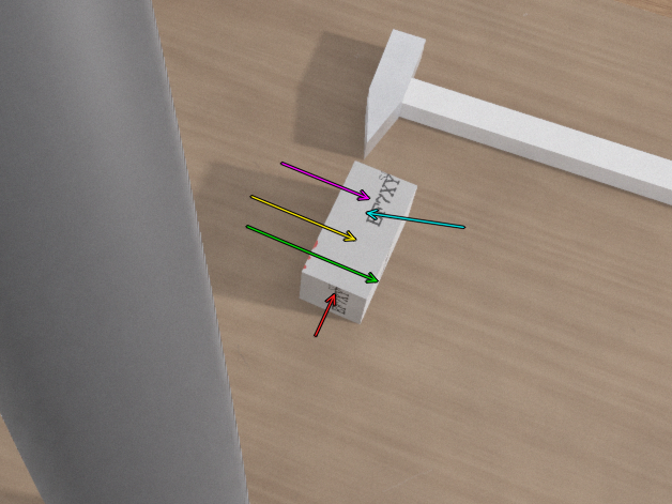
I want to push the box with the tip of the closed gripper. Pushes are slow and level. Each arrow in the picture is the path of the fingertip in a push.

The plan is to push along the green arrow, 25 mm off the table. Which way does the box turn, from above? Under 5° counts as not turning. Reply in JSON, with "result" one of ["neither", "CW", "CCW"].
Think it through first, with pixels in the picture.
The push goes from [247, 226] to [376, 280].
In the picture, it goes mostly right.
The center of mass is at [357, 242]. Projected to the push's height, it's at [358, 238].
The push's line passes below the center of mass.
Pushing right, below the center of mass, turns it counterclockwise.
Answer: {"result": "CCW"}
